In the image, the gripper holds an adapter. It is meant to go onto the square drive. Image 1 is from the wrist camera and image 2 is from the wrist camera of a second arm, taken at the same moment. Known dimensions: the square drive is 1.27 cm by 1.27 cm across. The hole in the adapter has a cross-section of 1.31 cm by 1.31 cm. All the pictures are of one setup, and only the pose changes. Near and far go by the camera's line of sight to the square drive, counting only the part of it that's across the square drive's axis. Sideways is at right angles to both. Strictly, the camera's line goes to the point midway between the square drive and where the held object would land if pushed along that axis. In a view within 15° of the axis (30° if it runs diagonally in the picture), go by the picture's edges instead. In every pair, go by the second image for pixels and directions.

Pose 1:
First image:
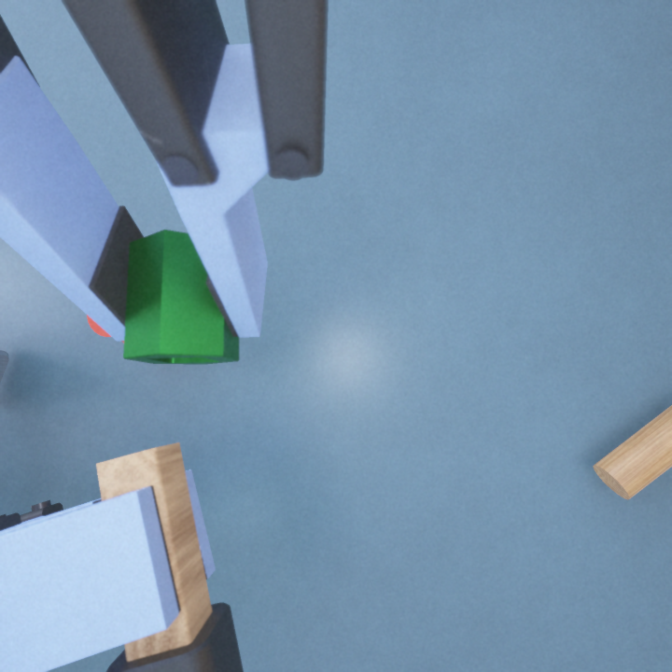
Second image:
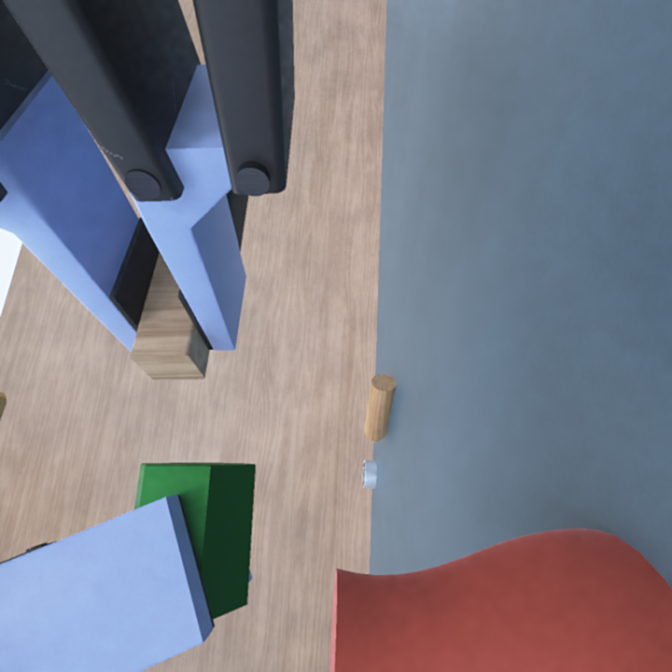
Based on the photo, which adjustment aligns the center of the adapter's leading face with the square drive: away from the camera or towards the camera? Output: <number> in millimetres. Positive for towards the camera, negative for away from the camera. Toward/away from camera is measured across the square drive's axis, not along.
8.0

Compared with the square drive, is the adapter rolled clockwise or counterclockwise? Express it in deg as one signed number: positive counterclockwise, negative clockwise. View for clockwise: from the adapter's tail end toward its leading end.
-0.2
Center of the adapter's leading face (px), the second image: (198, 463)
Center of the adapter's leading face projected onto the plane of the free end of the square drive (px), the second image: (210, 387)

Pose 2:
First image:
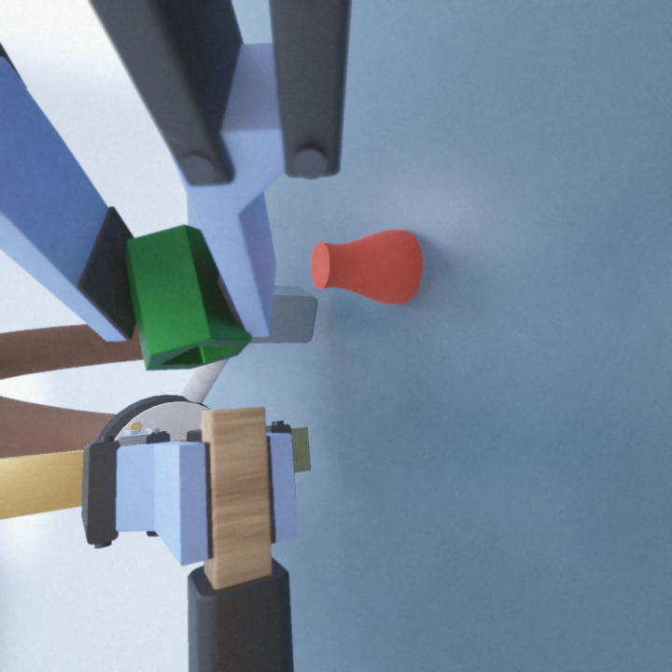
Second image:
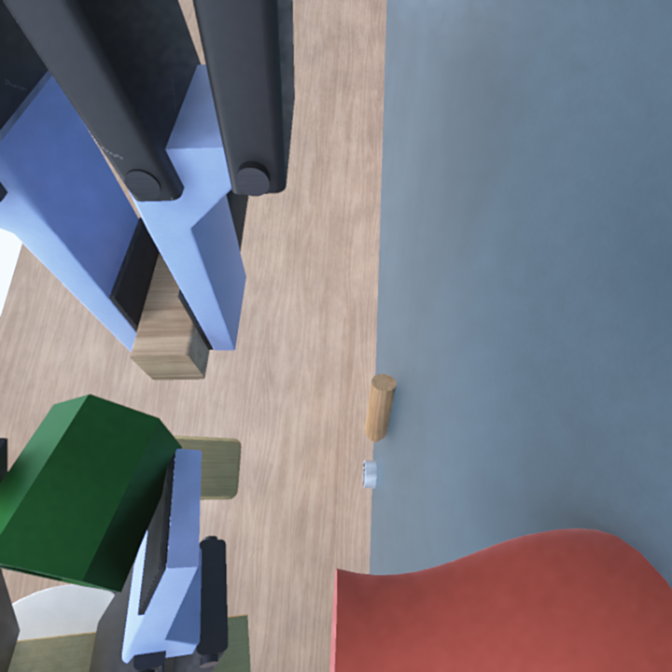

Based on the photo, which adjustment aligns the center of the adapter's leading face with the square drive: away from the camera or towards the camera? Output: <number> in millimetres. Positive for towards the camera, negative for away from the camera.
3.7

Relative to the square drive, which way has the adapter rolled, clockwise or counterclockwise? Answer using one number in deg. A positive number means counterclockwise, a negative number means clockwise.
31.0
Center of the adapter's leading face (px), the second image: (121, 425)
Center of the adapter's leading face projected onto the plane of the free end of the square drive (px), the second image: (136, 369)

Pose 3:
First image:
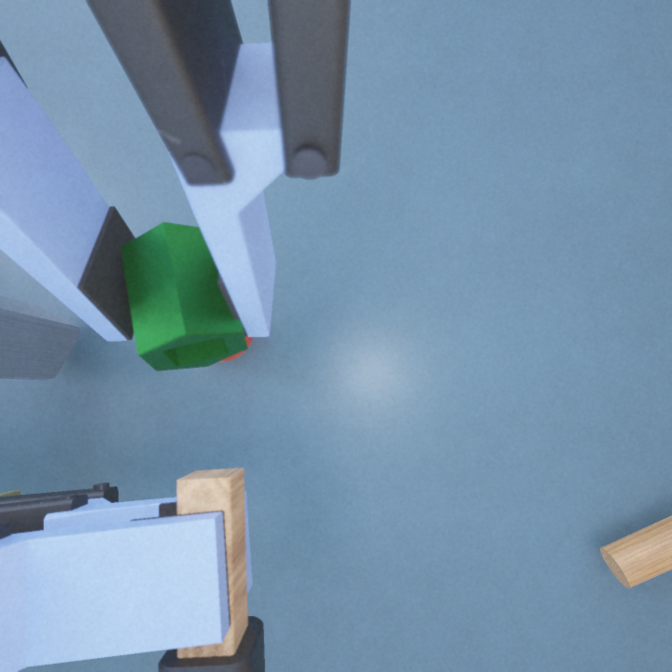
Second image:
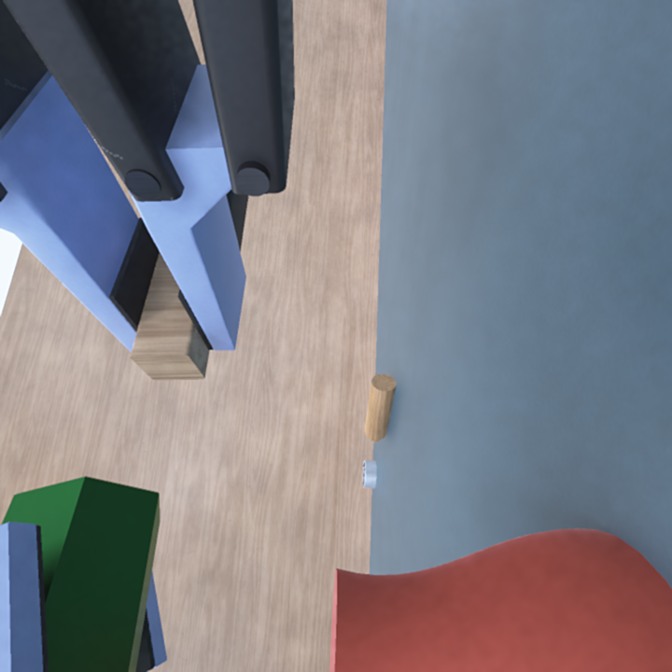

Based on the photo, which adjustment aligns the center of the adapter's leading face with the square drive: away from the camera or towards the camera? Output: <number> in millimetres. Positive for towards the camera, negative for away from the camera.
3.8

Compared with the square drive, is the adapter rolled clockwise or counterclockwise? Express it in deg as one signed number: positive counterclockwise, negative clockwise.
11.2
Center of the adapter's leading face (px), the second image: (94, 507)
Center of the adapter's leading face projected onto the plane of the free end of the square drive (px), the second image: (133, 368)

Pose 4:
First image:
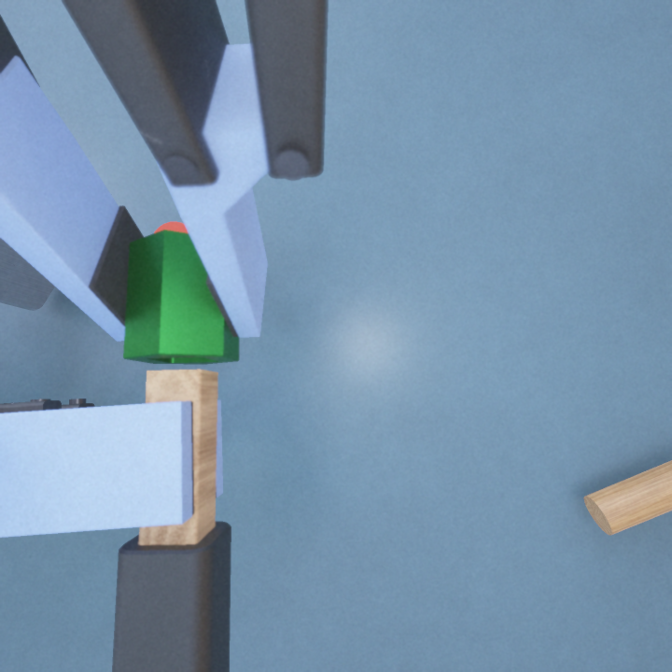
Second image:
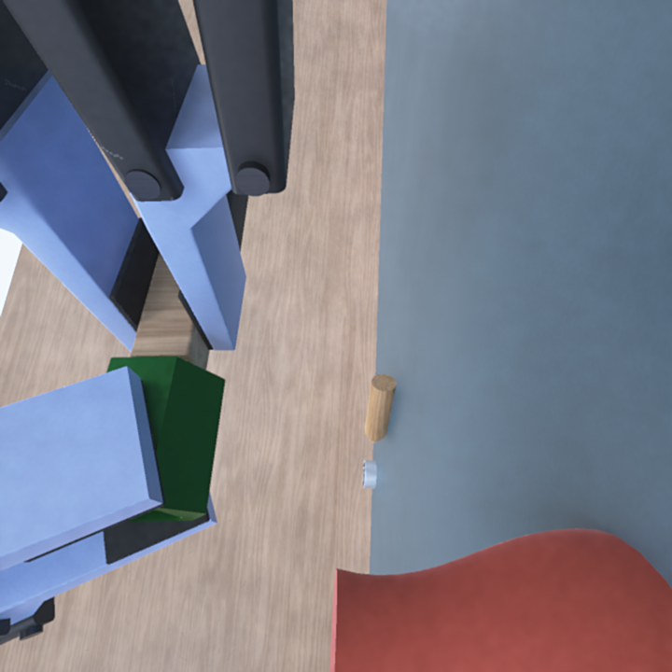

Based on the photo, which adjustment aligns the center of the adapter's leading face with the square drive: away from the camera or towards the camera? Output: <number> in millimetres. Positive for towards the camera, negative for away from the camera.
0.0

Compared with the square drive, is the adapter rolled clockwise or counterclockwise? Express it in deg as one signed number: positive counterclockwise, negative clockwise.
0.0
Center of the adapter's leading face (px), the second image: (166, 379)
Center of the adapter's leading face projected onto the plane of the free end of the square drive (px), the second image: (169, 368)

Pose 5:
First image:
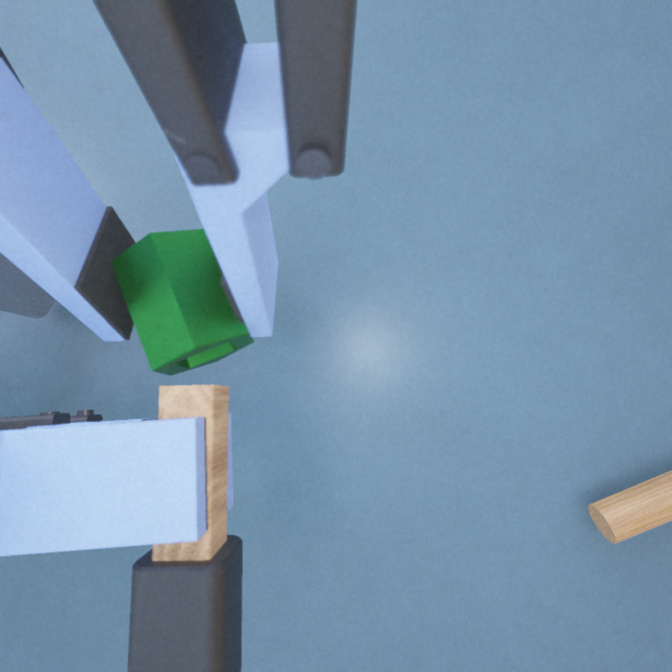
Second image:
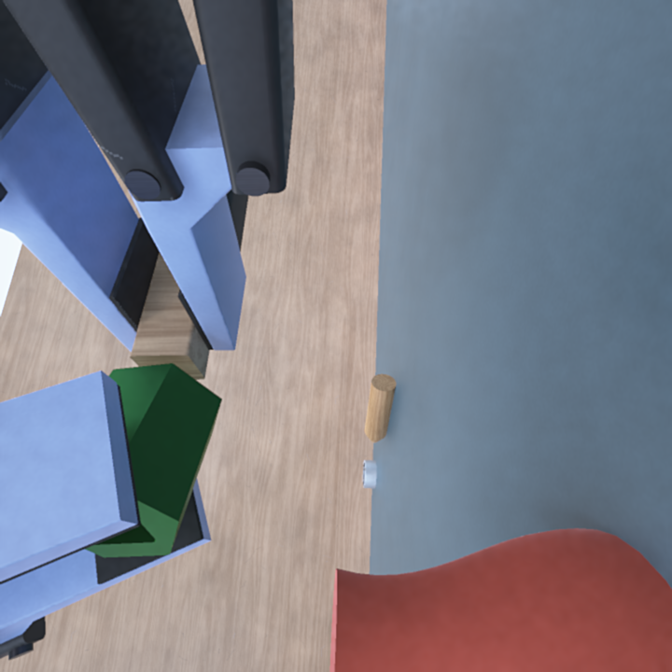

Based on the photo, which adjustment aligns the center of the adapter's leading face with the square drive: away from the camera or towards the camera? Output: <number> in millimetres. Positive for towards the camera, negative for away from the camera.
2.6

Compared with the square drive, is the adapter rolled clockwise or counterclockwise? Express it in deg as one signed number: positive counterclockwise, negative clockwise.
8.1
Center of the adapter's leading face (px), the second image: (166, 403)
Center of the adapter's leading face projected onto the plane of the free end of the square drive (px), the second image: (172, 373)

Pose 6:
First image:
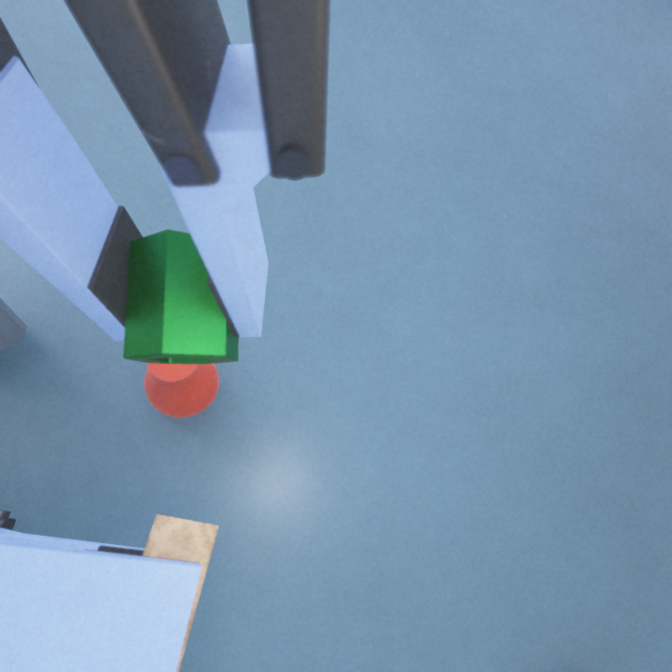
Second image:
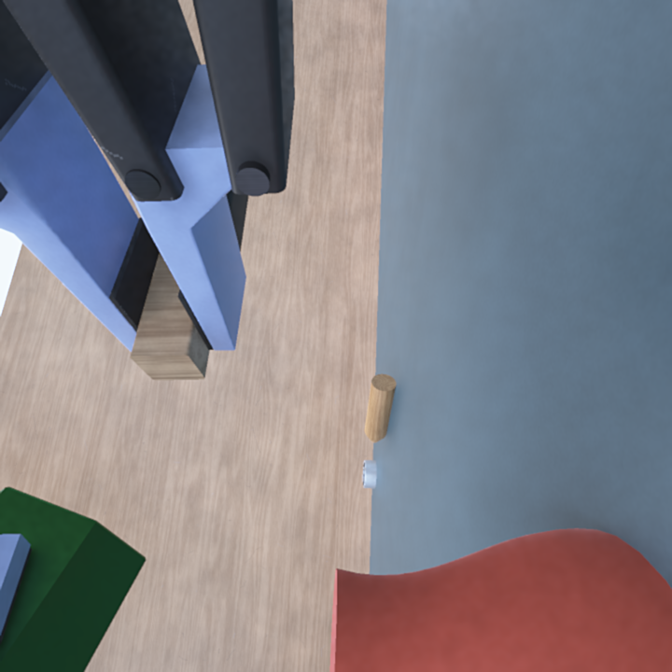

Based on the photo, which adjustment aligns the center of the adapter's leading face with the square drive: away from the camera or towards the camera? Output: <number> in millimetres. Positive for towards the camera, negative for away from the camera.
-8.2

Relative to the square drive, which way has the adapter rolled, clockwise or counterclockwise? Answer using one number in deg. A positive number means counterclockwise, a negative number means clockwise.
-15.7
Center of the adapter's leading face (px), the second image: (69, 527)
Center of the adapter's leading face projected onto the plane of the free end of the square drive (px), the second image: (124, 343)
